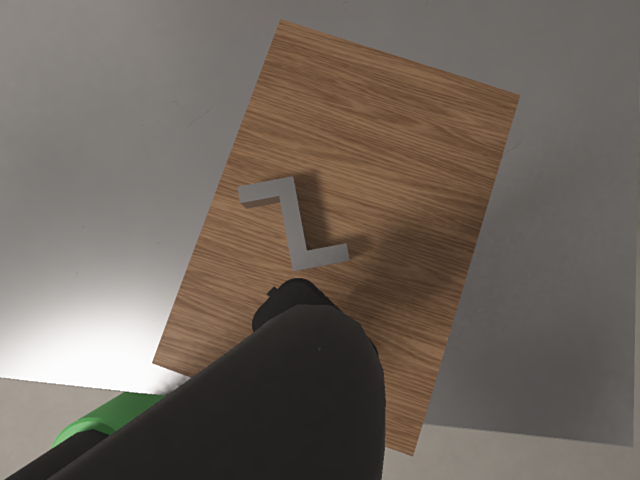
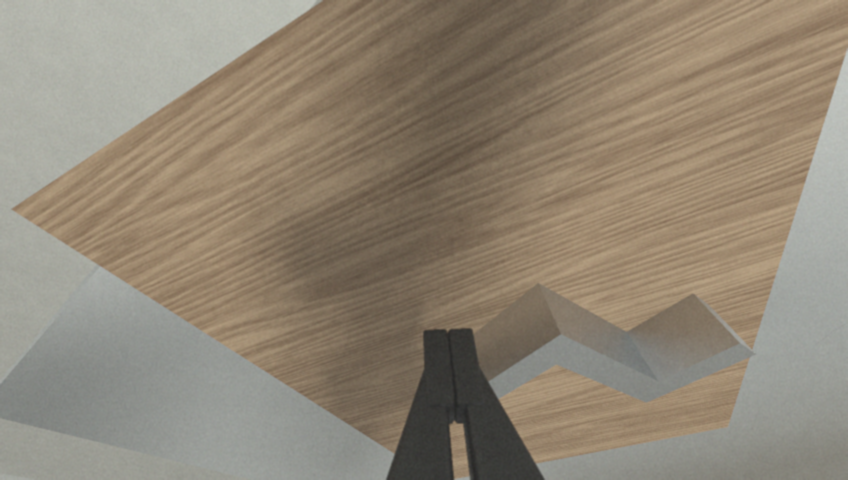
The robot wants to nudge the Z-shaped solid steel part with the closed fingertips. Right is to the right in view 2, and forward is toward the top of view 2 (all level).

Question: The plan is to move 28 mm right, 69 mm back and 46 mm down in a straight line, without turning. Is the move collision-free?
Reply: No.
